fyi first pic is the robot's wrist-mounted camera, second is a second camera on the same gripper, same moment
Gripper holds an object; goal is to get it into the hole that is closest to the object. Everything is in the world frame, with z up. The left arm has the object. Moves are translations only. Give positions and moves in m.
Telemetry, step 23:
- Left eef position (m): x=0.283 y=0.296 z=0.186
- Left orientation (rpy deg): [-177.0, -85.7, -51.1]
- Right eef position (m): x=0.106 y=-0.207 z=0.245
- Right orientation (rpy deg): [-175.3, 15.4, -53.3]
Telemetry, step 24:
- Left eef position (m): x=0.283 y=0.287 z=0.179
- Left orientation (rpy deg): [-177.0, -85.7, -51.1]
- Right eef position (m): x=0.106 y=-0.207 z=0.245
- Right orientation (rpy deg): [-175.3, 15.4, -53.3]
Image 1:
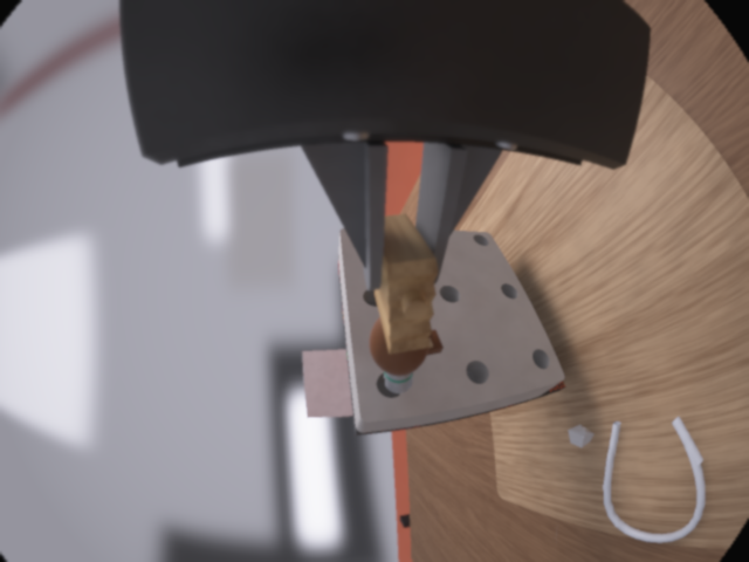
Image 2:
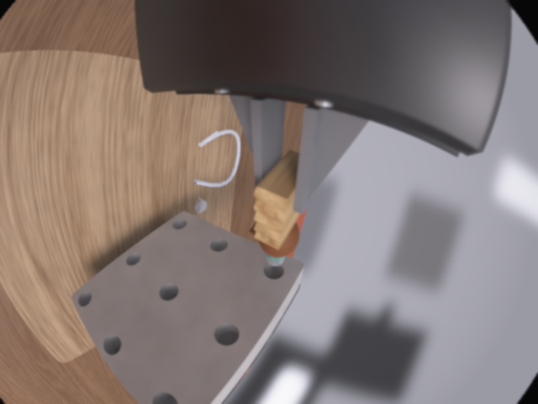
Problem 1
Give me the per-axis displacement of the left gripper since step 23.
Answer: x=0.000 y=-0.009 z=-0.007
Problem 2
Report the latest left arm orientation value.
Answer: [-177.0, -85.7, -51.1]
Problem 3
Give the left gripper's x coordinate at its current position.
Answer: 0.283
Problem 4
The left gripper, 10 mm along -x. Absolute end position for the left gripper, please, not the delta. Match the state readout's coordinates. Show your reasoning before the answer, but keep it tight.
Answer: Now at x=0.283 y=0.287 z=0.179
Move by x=-0.010 y=0.000 z=0.000
x: 0.283 - 0.010 = 0.273
y: 0.287 + 0.000 = 0.287
z: 0.179 + 0.000 = 0.179
=> x=0.273 y=0.287 z=0.179
